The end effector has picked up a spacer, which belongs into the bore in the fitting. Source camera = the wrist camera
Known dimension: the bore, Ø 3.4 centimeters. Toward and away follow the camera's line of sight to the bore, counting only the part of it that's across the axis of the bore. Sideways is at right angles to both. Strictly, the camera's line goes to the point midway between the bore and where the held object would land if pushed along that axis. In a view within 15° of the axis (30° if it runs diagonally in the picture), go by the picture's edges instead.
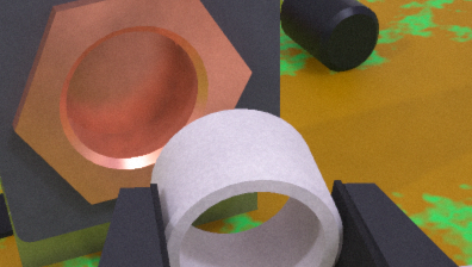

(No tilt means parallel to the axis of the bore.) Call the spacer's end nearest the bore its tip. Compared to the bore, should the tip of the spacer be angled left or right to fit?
Left.

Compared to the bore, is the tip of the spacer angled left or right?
Right.

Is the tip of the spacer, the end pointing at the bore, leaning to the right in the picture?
Yes

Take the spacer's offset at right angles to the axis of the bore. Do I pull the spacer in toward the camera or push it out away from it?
Pull it in toward the camera, 5.2 mm.

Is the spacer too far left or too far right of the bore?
right

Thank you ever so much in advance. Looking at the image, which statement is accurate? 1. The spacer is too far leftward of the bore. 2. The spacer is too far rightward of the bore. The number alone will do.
2

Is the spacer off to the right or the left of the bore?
It's off to the right.
